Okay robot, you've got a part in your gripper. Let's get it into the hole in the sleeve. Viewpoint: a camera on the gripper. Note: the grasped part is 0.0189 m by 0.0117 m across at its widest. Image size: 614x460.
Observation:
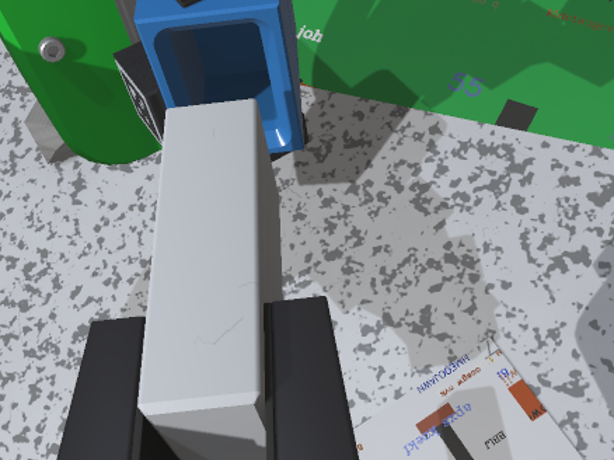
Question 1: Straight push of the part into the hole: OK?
Yes. It's lined up and straight, so slide it straight in.
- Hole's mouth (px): (228, 93)
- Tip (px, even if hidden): (227, 153)
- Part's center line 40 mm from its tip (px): (221, 422)
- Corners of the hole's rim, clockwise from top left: (166, 41), (258, 30), (280, 138), (202, 146)
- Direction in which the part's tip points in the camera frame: [-0.08, -0.83, 0.55]
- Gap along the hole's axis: 12.4 mm
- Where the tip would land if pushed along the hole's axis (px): (228, 93)
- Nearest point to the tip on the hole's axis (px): (227, 153)
